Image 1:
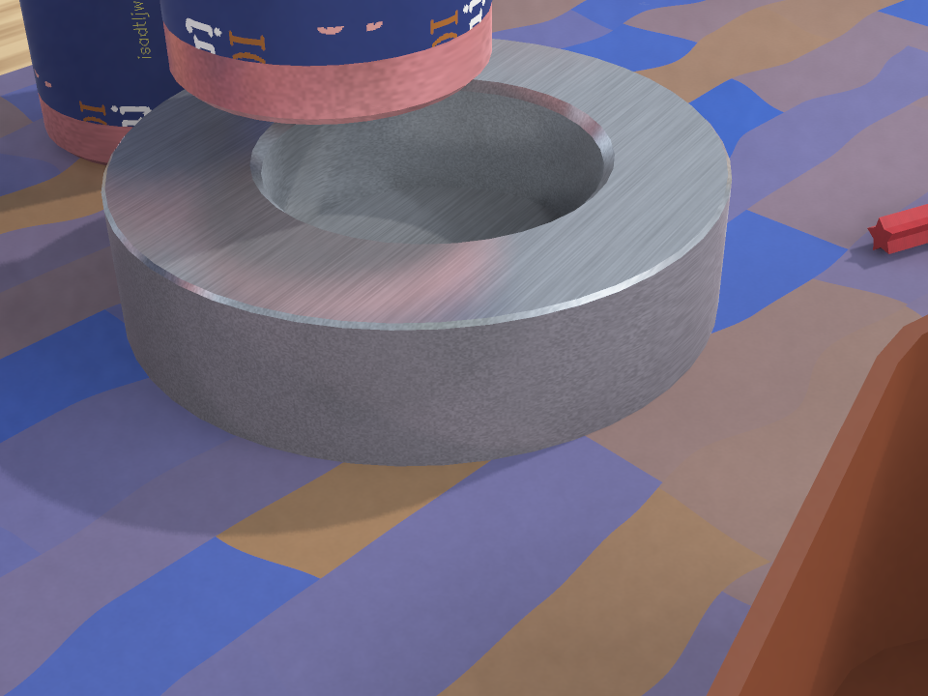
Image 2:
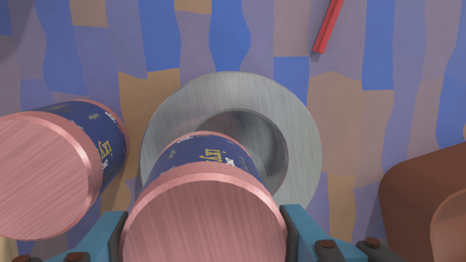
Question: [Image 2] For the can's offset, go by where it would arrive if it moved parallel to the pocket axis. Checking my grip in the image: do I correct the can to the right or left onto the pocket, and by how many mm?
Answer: Right, 22 mm

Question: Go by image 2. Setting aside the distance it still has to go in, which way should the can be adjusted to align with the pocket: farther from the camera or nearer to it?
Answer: Nearer
